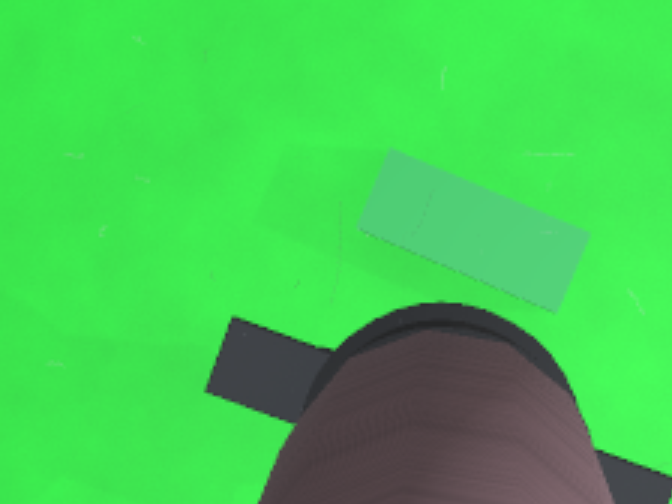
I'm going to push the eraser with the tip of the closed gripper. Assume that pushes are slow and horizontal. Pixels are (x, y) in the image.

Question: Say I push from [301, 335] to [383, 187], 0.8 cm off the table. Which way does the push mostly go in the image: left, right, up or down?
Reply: up

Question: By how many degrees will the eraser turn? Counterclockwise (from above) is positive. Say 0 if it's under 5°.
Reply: -32
